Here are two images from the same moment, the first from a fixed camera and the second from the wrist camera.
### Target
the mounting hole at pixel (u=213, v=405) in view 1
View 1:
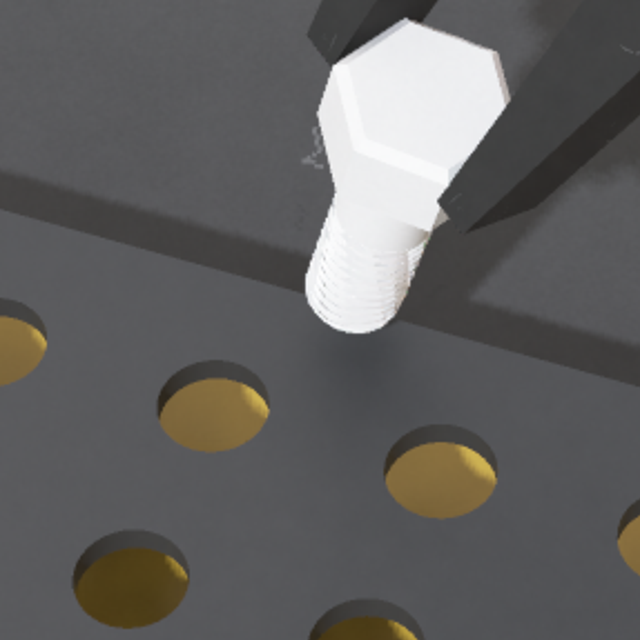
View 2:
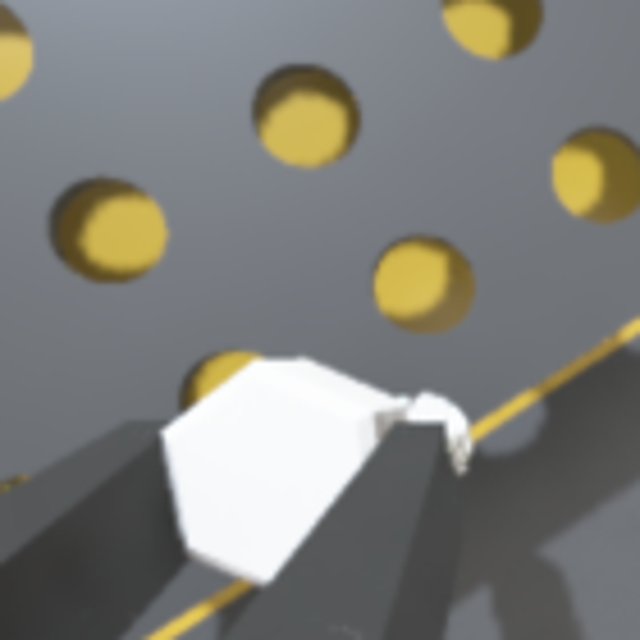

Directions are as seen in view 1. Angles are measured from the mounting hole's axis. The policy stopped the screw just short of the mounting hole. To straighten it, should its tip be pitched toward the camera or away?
Its tip should be pitched toward the camera.
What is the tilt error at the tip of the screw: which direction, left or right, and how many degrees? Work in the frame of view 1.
Left, 11°
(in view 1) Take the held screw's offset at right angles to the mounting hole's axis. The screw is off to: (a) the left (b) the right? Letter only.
b
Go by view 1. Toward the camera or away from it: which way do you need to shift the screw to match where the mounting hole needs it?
Toward
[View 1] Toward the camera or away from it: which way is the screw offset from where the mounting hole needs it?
Away
